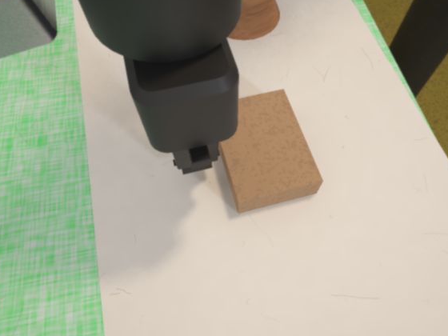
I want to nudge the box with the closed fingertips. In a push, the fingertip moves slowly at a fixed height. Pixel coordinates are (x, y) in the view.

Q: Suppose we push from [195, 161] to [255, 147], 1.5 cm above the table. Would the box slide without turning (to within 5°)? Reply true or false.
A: true

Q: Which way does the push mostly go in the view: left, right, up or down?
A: right
